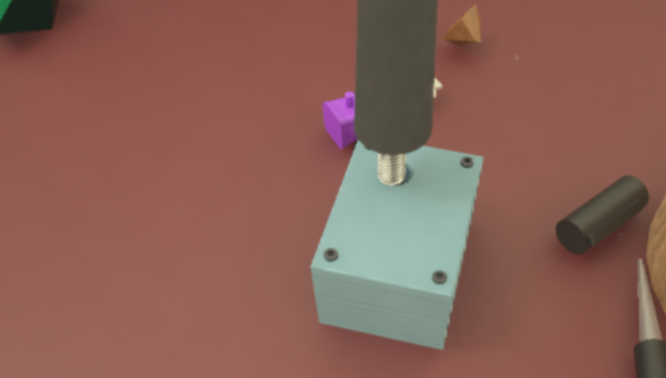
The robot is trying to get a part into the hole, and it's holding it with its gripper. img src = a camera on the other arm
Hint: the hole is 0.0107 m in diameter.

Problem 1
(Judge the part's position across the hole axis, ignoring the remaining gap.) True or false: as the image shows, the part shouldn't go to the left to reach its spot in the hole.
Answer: True
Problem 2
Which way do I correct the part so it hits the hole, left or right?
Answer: right
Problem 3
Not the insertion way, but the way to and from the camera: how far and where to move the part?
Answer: 2.9 mm farther from the camera
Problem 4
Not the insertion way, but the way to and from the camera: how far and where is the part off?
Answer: 2.9 mm too close to the camera
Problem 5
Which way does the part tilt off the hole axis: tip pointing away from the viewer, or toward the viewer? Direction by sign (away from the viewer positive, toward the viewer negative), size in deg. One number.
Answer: 0
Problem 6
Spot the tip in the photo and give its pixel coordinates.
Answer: (391, 175)
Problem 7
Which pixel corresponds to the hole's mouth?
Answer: (397, 172)
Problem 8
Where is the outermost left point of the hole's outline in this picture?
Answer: (382, 172)
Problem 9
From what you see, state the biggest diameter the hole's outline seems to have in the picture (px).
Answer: 29
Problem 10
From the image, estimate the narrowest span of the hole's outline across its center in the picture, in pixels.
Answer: 22
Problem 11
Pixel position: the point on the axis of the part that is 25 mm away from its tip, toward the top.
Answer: (393, 123)
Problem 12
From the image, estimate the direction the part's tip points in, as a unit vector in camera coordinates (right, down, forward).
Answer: [-0.02, 0.53, 0.85]
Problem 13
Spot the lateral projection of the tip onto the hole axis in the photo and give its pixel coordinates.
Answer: (397, 170)
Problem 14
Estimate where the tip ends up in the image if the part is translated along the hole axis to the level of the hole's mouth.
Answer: (391, 178)
